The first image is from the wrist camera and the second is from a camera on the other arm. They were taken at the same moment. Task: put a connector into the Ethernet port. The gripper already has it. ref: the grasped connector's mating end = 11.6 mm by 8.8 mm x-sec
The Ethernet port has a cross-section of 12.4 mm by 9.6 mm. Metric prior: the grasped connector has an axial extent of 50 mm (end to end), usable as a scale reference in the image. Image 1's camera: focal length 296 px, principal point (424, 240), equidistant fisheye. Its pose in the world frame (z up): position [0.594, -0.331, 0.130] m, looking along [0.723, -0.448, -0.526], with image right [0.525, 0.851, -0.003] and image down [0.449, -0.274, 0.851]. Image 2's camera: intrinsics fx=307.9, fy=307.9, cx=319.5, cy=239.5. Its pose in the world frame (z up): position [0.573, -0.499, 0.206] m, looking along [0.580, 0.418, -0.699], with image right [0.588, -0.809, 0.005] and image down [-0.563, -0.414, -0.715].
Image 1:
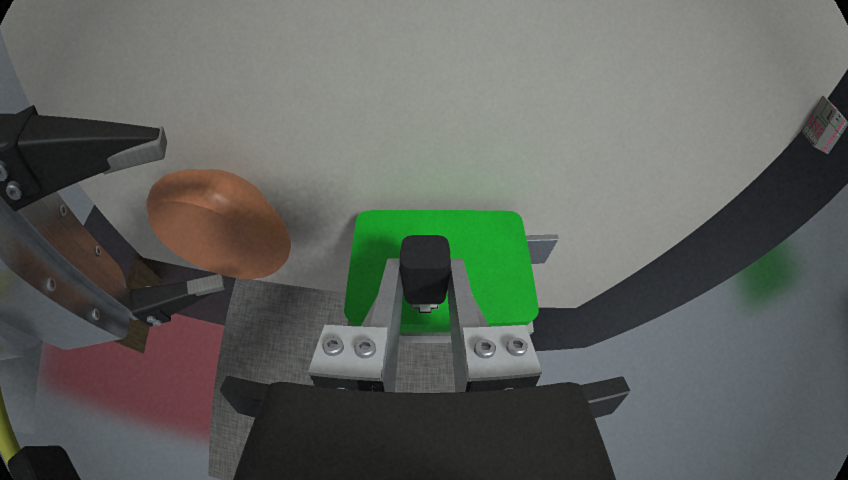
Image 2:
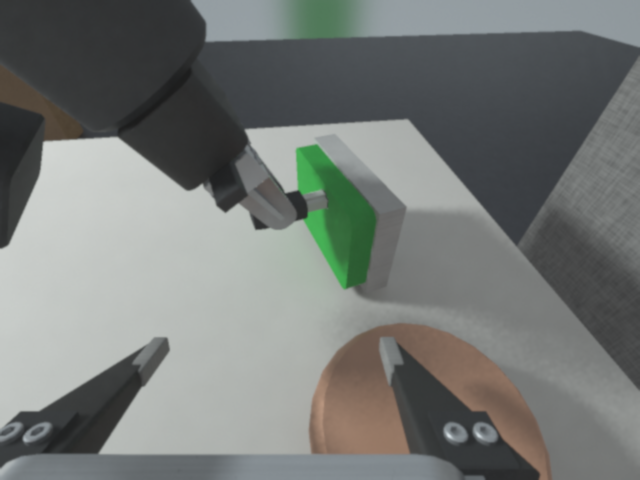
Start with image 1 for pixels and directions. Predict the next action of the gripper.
It's lined up and straight, so slide it straight in.
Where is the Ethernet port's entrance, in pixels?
(425, 301)
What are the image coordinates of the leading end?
(425, 301)
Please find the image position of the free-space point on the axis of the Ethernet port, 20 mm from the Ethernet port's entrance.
(425, 286)
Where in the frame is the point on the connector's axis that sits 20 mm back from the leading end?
(425, 285)
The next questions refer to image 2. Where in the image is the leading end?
(324, 198)
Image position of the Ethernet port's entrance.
(324, 198)
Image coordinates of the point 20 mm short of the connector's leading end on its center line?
(296, 205)
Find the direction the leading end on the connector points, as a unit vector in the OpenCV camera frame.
[0.92, -0.26, 0.28]
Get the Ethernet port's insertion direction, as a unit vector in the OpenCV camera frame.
[0.92, -0.26, 0.28]
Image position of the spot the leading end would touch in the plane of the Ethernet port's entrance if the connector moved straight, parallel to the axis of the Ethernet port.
(324, 198)
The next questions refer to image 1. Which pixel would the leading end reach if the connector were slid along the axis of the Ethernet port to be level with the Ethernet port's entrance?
(425, 301)
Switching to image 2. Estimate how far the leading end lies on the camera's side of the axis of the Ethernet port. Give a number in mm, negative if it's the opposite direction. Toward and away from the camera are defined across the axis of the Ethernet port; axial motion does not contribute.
-0.1
